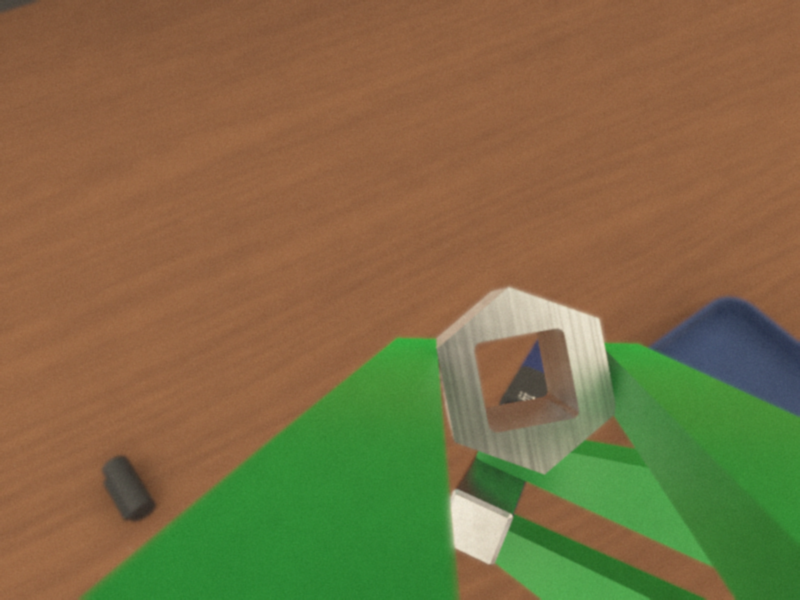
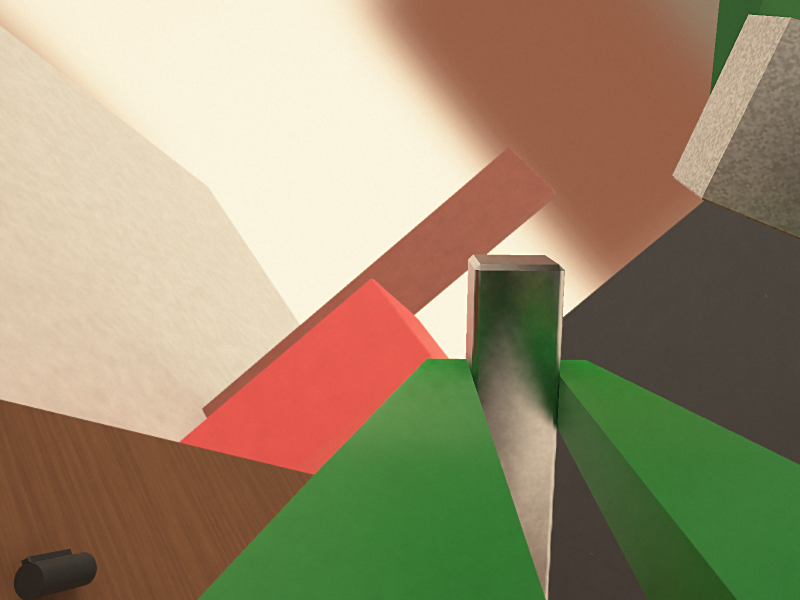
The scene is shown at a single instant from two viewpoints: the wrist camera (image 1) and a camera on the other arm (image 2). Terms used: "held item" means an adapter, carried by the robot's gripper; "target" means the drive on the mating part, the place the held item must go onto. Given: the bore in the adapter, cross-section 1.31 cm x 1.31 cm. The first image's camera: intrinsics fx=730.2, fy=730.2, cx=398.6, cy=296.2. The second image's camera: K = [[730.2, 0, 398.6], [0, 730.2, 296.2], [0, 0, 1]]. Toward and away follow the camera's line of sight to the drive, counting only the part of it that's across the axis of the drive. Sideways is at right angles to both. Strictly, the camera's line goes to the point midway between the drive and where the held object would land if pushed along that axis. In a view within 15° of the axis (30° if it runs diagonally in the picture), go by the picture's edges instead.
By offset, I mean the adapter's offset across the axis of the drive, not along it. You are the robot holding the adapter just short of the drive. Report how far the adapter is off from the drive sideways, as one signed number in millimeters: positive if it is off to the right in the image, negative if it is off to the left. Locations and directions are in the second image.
+34.0 mm
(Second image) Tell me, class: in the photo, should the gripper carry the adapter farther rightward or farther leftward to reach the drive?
It should carry it farther leftward.
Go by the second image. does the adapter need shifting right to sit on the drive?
no
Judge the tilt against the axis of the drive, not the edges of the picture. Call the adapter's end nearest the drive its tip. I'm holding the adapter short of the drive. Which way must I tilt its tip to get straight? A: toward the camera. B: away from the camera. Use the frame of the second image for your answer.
A
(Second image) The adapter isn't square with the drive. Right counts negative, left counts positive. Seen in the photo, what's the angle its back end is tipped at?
-20°
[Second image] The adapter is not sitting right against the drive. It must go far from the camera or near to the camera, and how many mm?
Near to the camera, by 15.5 mm.
